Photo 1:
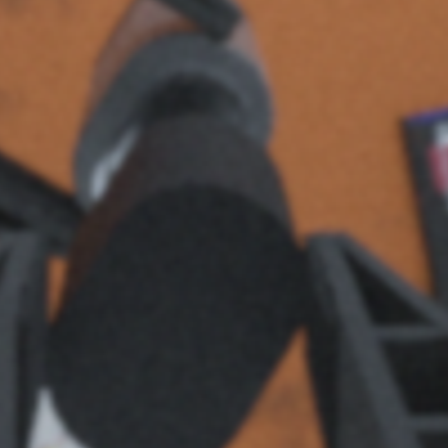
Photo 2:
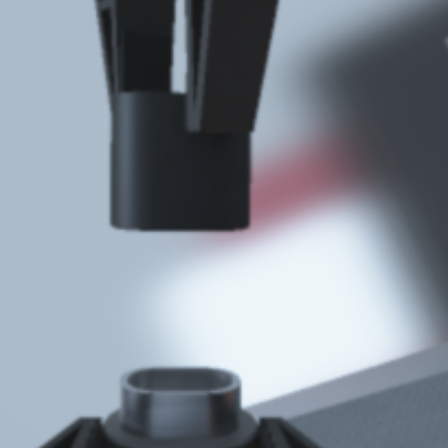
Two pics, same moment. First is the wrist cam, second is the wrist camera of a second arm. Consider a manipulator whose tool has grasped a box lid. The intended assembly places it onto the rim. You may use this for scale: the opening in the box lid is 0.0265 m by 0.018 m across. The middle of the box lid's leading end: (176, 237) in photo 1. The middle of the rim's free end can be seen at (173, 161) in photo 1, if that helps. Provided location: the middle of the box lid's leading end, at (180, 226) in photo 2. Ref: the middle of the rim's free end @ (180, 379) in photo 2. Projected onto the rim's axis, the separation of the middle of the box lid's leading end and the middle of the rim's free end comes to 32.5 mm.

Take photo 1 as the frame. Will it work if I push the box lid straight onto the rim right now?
Yes. It's lined up and straight, so push it straight on.

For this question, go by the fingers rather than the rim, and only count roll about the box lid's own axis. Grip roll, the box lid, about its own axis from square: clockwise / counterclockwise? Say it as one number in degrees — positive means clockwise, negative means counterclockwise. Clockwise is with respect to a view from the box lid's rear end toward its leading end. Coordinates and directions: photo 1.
+32

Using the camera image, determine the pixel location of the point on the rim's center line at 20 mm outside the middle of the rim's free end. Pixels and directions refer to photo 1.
(174, 204)

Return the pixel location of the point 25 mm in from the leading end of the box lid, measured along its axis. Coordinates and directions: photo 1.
(176, 322)

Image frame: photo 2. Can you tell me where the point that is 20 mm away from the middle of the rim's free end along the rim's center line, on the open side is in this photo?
(180, 285)

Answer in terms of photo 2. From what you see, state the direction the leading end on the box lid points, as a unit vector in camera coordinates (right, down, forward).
[-0.01, 1.00, 0.06]

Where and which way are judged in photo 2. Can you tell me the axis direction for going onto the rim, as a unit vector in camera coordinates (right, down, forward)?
[0.00, 1.00, 0.06]

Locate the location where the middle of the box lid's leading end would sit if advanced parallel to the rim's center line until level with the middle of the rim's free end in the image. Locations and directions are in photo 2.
(180, 378)

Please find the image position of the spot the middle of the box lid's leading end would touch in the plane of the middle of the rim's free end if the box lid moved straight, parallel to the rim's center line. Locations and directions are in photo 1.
(175, 161)
